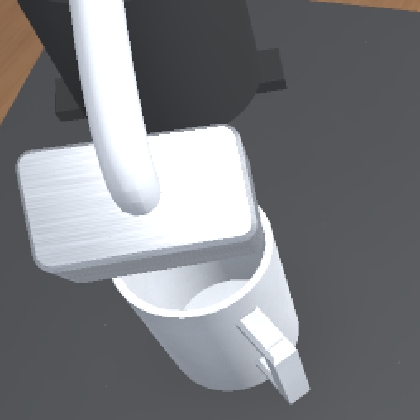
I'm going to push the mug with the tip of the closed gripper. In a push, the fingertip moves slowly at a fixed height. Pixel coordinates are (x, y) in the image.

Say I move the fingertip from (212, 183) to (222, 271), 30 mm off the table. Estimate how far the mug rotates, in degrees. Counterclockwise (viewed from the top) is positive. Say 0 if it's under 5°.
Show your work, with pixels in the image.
In the image, it goes mostly down.
The center of mass is at (226, 308). Projected to the push's height, it's at (228, 312).
The push's line passes through the center of mass.
Pushing down, through the center of mass, slides it with almost no turn.
Answer: 0
